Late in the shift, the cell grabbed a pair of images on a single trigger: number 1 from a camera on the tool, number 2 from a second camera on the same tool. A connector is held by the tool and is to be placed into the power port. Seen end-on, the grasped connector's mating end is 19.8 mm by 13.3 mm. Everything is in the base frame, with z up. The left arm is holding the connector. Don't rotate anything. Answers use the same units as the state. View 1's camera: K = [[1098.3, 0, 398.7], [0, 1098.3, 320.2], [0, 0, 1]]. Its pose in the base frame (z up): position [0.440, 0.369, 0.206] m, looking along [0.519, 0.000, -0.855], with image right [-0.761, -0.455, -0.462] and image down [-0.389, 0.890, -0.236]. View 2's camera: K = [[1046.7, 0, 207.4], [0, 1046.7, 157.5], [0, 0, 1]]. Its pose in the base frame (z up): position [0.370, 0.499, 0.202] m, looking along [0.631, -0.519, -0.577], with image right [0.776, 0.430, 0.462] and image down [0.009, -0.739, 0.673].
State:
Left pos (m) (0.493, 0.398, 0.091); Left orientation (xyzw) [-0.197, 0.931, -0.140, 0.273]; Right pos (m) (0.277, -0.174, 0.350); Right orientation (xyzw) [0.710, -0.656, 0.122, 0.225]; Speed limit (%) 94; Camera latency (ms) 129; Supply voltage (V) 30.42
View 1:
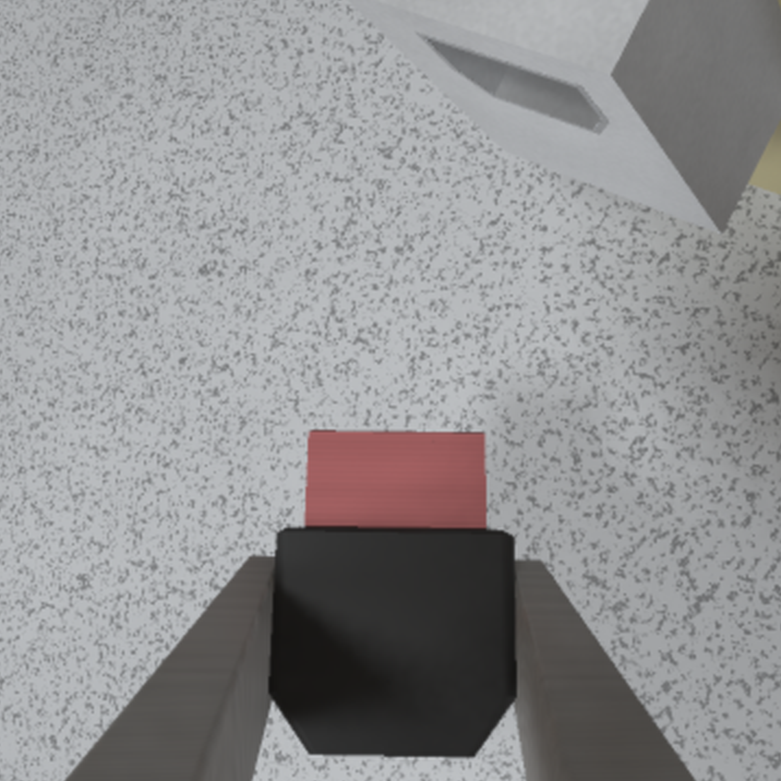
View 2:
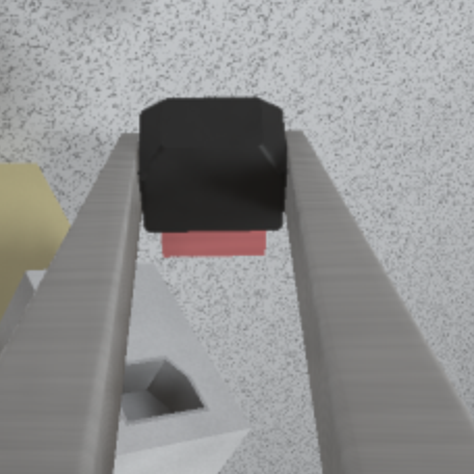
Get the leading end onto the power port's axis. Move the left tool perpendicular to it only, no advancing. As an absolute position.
(0.496, 0.398, 0.098)
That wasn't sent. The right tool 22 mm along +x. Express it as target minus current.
(0.022, 0.000, 0.000)
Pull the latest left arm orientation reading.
[-0.197, 0.931, -0.140, 0.273]
